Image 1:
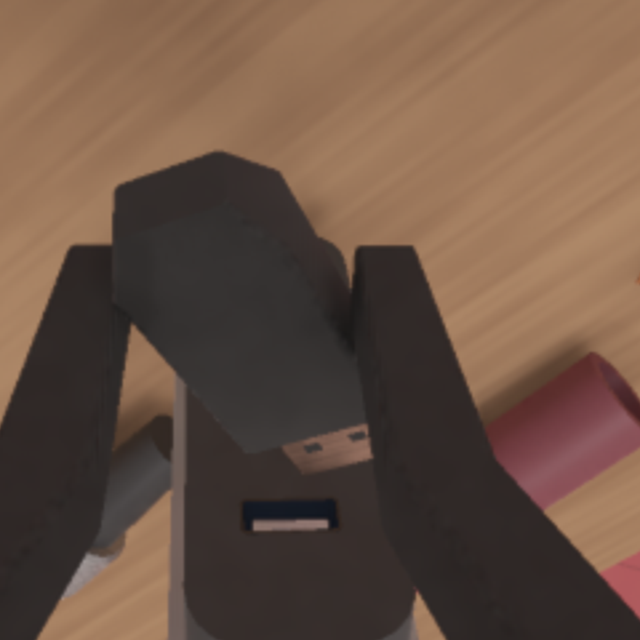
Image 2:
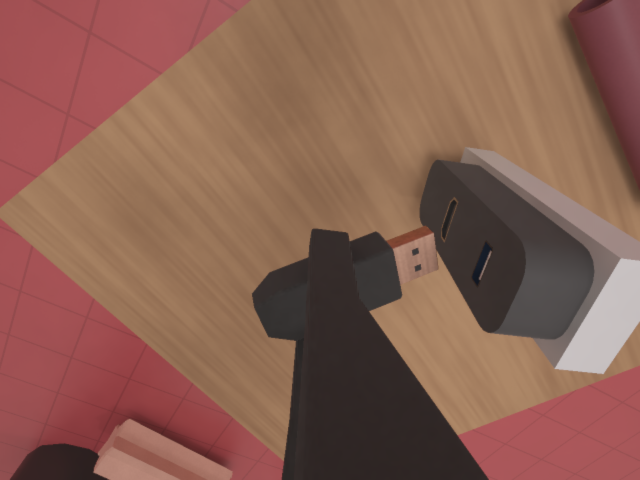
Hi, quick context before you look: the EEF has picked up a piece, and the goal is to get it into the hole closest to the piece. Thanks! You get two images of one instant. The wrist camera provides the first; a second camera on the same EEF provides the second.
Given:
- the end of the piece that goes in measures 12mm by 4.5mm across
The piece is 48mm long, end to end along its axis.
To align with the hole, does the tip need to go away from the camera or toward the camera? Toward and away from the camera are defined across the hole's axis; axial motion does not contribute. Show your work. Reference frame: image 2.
Image 2: tip at [432, 247], hole at [481, 264]
Image 1: tip at [349, 446], hole at [290, 515]
Let g be the gap along the axis, d the offset away from image 2's camera, and s the offset downward in image 2
s ≈ -2.8 mm
In image 2 it looks 12.1 mm out along the axis: 0.89 g + 0.46 d + 0.01 s = 12.1
In image 1 it looks 6.5 mm across the axis (right is positive): -0.56 d - 0.83 s = 6.5
Solving: g = 17.5 mm, d = -7.5 mm
Final answer: away
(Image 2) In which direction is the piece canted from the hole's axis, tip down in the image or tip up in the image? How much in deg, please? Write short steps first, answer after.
Tip at [432, 247]
30 mm back along its center line: [325, 289]
If it were straight, that would be at [318, 233]
The difference has a component of 54.9 px down in the image
At about 3.92 px/mm, that's 54.9 / 3.92 = 14.0 mm
Its rear end leans asin(14.0 / 30) = 28° that way, so its tip points up in the image
Final answer: 28° up
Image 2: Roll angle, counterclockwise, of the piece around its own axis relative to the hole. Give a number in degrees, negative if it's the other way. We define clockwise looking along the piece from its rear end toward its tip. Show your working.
Across its tip, its midline runs from [430, 228] to [434, 265]
Matched to the hole, that would run from [429, 228] to [435, 265]
So it's rolled about 2° clockwise
Final answer: -2
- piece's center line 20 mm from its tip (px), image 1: [286, 359]
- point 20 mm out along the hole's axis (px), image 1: [294, 400]
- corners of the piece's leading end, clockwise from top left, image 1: [299, 441], [395, 416], [401, 452], [302, 477]
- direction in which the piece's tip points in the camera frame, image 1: [0.39, 0.64, 0.66]
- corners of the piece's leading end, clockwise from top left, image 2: [425, 224], [434, 232], [439, 269], [430, 261]
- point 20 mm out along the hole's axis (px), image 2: [413, 255]
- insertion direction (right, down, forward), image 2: [0.99, 0.12, 0.07]
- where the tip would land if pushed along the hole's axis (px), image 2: [497, 255]
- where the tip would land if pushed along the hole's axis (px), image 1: [341, 548]
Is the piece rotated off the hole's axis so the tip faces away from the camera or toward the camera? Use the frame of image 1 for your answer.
away
